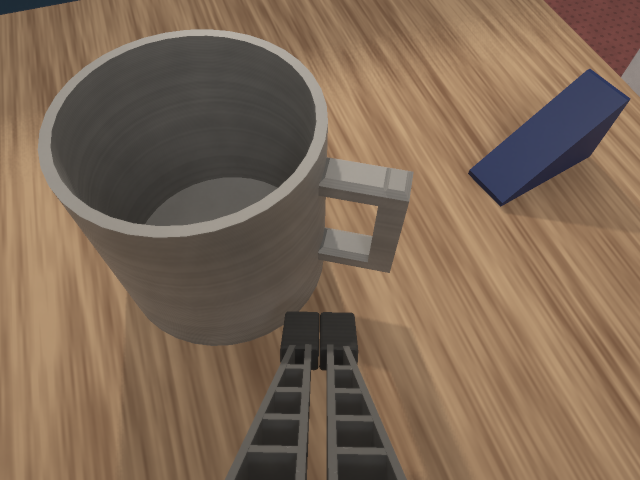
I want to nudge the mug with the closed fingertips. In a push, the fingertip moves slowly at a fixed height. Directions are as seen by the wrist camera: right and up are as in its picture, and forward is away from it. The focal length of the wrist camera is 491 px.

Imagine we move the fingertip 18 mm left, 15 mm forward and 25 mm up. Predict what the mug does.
It slides along with almost no turn.

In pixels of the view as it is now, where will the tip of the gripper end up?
(269, 245)
